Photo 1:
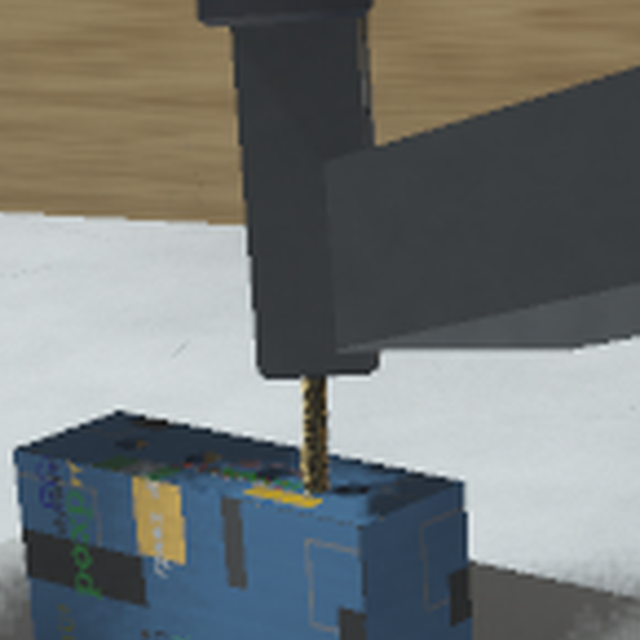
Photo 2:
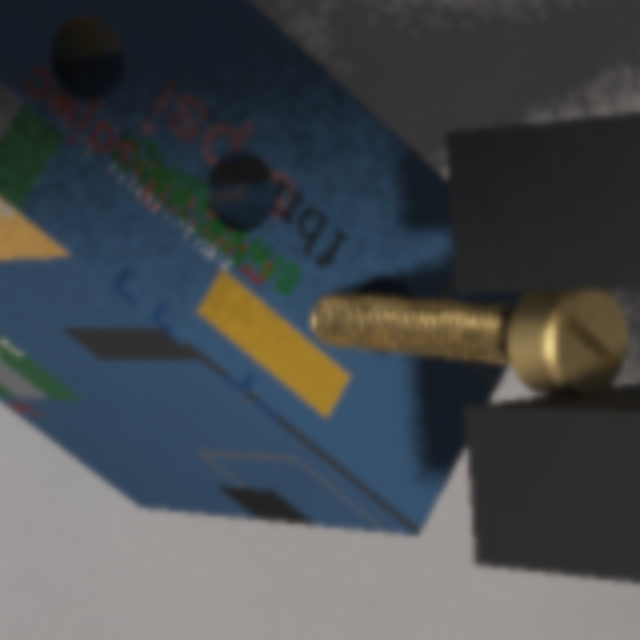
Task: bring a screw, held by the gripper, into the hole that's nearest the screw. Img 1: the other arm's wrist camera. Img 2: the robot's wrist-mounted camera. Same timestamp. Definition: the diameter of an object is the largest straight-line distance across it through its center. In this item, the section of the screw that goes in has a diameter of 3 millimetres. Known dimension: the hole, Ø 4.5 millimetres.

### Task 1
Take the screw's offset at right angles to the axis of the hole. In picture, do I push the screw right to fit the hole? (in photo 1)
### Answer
Yes
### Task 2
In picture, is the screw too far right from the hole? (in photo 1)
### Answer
No
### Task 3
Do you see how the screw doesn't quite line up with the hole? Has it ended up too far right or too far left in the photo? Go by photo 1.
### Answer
It's ended up too far left.
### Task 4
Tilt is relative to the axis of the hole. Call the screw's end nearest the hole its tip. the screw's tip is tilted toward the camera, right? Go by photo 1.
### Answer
no
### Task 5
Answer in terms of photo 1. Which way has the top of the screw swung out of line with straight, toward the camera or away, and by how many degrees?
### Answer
Toward the camera, 4°
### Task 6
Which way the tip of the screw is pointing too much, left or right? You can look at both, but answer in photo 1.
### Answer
It points too much to the left.
